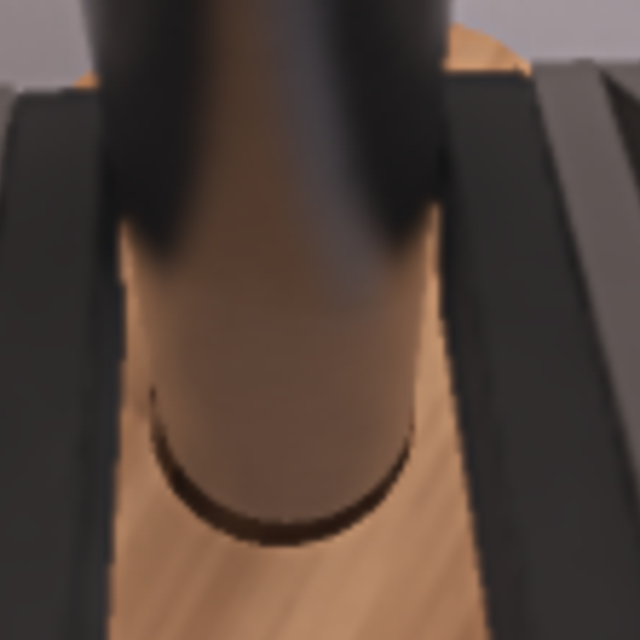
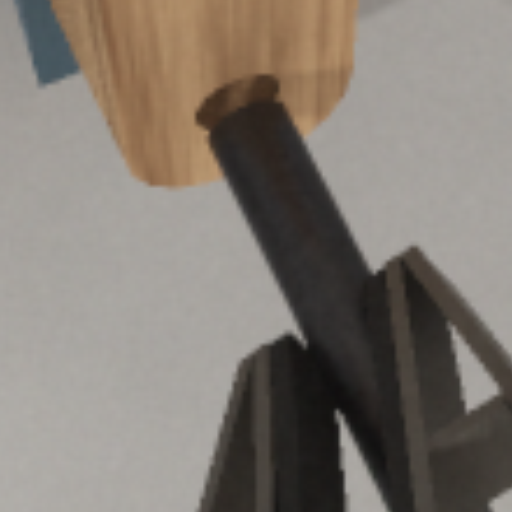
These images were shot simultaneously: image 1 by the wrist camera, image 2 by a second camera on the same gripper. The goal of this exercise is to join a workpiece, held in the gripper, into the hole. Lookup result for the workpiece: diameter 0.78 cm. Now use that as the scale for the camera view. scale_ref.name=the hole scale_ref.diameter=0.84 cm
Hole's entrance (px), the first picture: (281, 415)
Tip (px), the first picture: (286, 396)
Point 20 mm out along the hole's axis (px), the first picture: (272, 238)
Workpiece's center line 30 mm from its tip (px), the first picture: (272, 82)
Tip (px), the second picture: (247, 125)
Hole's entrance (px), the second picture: (237, 102)
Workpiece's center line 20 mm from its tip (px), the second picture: (341, 312)
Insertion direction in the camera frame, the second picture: [-0.39, -0.86, 0.34]
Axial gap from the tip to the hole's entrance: 0.002 m
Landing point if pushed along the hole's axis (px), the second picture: (235, 103)
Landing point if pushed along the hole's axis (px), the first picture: (287, 414)

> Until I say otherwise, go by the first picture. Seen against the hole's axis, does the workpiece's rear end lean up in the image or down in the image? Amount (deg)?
0°

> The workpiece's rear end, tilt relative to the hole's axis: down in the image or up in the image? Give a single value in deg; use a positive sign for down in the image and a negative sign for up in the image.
0

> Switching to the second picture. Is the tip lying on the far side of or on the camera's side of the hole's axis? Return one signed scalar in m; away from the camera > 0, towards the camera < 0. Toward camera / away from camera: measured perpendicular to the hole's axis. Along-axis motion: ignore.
0.000
